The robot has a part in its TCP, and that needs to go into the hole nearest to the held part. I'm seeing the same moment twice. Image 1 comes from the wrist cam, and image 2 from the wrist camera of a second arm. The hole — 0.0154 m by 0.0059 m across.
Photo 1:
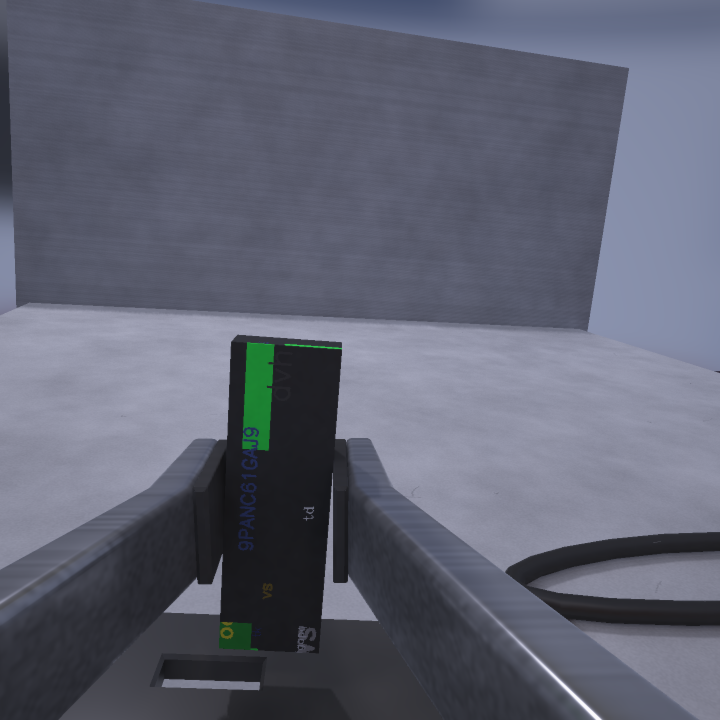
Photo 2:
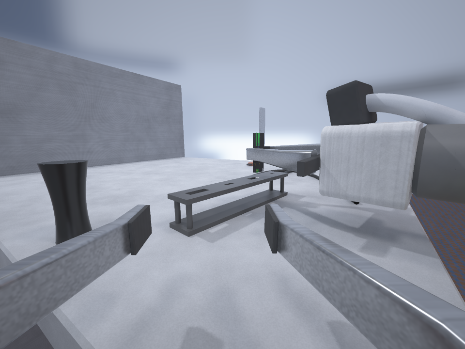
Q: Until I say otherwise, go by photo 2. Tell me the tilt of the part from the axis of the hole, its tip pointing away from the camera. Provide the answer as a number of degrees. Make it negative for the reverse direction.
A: 0

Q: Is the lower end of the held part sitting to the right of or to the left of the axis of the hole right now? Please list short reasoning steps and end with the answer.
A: Tip at (258, 171), hole at (253, 178)
Gap along the axis ≈ 6.4 mm
Pushed straight in, it lands at (258, 177)
Its miss has a component of 4.9 px to the right
Scale that way ≈ 0.85 px/mm
Offset = 4.9 / 0.85 = 5.8 mm
Final answer: right

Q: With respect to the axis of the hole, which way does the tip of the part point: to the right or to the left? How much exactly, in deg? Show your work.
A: Tip at (258, 171)
30 mm back along its center line: (258, 146)
If it were straight, that would be at (258, 146)
The difference has a component of 0.0 px to the right
At about 0.86 px/mm, that's 0.0 / 0.86 = 0.0 mm
Its rear end leans asin(0.0 / 30) = 0° that way
Final answer: 0 degrees

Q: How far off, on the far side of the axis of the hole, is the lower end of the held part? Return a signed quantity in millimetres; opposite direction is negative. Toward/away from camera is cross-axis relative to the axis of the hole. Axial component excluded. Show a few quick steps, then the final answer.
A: Photo 2: tip at (258, 171), hole at (253, 178)
Photo 1: tip at (270, 639), hole at (210, 671)
Let g be the gap along the axis, d the offset away from photo 2's camera, and s the offset to the right in photo 2
s ≈ 5.8 mm
In photo 2 it looks 7.6 mm out along the axis: 0.98 g + 0.19 d = 7.6
In photo 1 it looks 8.7 mm across the axis (right is positive): 0.89 d + 0.46 s = 8.7
Solving: g = 6.4 mm, d = 6.8 mm
Final answer: +6.8
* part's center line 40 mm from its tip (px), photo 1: (285, 383)
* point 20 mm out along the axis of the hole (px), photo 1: (215, 552)
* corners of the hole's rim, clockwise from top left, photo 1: (164, 655), (263, 659), (259, 687), (154, 683)
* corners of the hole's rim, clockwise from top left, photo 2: (247, 178), (255, 176), (259, 177), (251, 179)
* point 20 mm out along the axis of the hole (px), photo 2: (253, 161)
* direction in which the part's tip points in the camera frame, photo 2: [0.01, 0.99, 0.17]
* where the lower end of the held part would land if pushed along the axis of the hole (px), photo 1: (268, 676)
